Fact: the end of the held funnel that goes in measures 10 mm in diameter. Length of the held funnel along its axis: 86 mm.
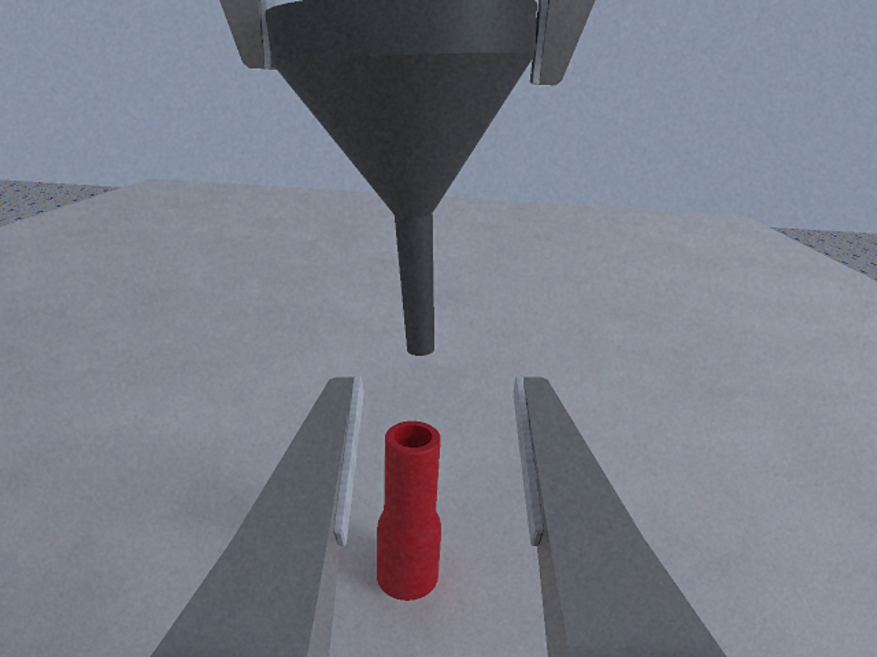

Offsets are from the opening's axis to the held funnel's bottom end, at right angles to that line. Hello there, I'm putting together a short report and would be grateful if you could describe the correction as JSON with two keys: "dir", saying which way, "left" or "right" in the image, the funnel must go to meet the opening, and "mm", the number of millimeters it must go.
{"dir": "left", "mm": 1.3}

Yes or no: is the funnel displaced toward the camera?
No

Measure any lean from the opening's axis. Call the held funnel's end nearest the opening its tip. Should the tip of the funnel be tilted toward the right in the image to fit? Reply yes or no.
no
